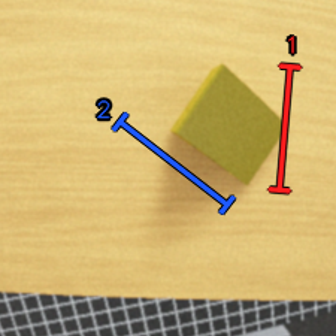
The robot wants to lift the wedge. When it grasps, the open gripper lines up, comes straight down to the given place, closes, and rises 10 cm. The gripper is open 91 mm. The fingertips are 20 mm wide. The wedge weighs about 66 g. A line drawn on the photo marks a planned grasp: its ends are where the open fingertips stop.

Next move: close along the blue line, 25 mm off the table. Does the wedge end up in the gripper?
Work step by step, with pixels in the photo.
Open fingertips: (120, 121) and (227, 204)
Way in: clear.
Between the pads: nothing. They close 6 mm to the side of it.
Answer: No.
